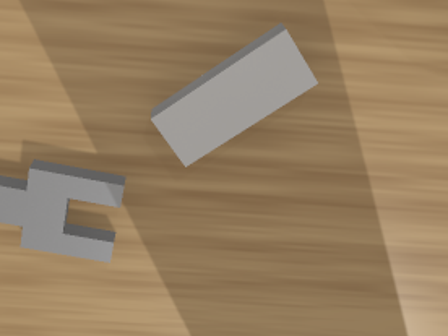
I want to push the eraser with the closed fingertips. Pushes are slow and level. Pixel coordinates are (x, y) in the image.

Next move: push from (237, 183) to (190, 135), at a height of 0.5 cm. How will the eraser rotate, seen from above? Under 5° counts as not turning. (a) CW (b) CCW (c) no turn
a
